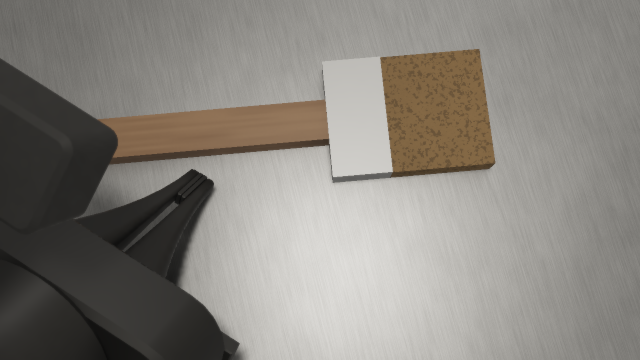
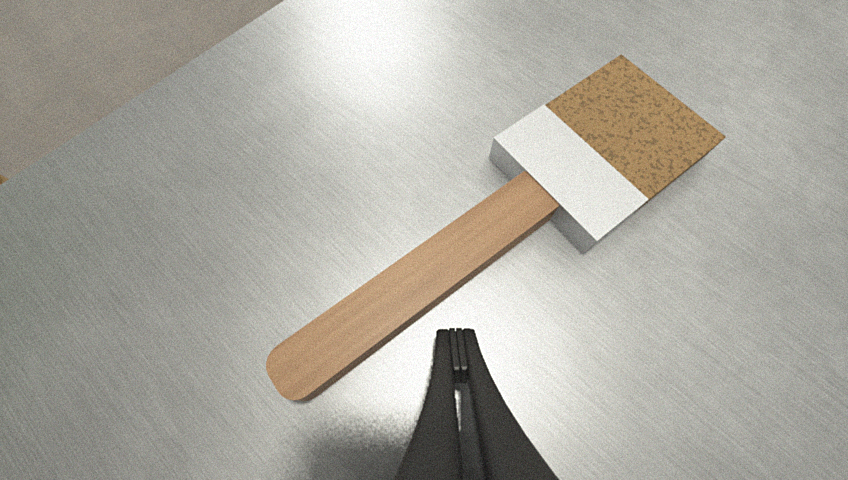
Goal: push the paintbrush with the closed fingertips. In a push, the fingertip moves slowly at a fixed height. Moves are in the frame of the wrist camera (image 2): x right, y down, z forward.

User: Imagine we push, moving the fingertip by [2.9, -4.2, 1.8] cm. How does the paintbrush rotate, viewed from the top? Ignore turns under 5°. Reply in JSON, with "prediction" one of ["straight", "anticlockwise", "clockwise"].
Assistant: {"prediction": "clockwise"}

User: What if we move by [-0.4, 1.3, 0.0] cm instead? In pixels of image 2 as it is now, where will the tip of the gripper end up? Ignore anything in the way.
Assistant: [444, 374]
